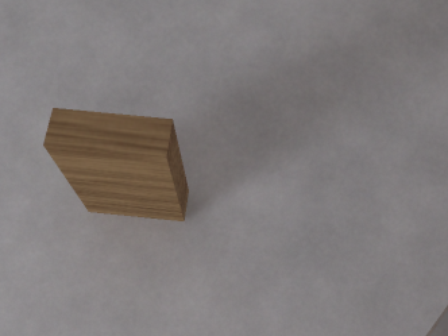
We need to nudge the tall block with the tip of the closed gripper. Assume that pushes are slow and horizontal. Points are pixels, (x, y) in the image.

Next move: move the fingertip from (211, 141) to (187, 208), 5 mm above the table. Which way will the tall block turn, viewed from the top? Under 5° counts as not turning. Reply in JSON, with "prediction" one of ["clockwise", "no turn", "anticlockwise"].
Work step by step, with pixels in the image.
In the image, it goes mostly down.
The center of mass is at (125, 170). Projected to the push's height, it's at (138, 199).
The push's line passes right of the center of mass.
Pushing down, right of the center of mass, turns it clockwise.
Answer: {"prediction": "clockwise"}
